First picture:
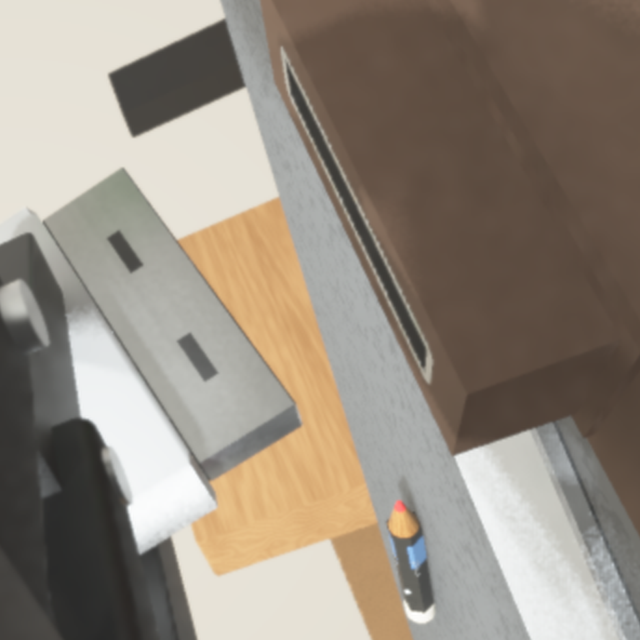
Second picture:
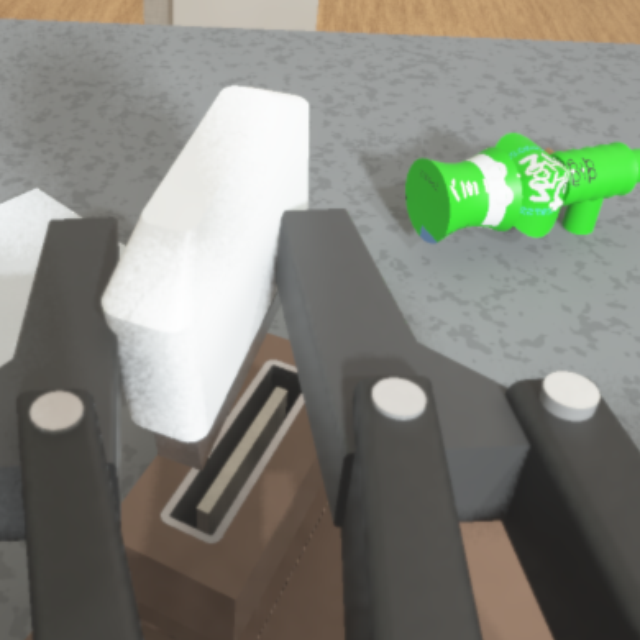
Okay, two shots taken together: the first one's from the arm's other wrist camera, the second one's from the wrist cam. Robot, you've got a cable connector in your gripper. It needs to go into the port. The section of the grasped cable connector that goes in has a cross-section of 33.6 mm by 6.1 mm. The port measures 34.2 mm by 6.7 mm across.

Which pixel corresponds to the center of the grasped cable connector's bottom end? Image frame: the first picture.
(208, 288)

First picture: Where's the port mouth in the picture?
(352, 208)

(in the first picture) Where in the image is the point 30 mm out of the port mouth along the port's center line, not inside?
(68, 325)

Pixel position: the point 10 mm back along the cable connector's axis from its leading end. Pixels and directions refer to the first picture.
(125, 341)

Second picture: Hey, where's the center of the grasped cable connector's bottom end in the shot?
(230, 362)

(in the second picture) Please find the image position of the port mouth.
(245, 441)

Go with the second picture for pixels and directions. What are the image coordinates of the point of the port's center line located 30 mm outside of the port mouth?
(254, 279)

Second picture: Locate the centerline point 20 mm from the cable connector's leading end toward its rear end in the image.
(220, 264)

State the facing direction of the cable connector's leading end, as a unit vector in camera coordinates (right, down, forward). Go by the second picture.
[0.12, 0.67, 0.73]

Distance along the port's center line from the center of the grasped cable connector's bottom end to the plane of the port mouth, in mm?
15 mm

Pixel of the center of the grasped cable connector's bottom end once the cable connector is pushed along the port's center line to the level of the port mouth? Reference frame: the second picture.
(227, 439)

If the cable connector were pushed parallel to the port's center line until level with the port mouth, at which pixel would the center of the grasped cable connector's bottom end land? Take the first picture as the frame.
(356, 227)

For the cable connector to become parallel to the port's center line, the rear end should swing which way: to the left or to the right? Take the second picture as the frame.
right

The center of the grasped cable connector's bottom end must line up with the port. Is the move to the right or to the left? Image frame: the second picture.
right

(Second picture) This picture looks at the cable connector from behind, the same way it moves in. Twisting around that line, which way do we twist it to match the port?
Clockwise.

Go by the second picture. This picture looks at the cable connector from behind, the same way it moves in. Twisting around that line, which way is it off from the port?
Counterclockwise.

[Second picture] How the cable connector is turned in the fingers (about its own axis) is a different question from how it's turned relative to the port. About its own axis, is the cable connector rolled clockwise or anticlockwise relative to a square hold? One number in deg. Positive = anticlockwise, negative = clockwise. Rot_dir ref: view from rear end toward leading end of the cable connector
-28

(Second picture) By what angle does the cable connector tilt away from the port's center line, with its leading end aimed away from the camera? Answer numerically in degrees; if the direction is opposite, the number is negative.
+12

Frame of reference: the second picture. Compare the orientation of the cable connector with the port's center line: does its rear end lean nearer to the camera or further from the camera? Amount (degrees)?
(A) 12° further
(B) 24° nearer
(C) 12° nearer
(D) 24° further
C
